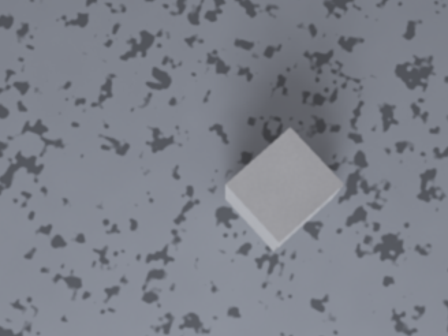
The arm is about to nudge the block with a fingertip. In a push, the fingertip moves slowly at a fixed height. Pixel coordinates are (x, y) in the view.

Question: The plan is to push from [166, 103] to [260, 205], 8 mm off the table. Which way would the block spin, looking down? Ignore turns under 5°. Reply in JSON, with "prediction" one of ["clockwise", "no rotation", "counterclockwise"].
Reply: {"prediction": "counterclockwise"}
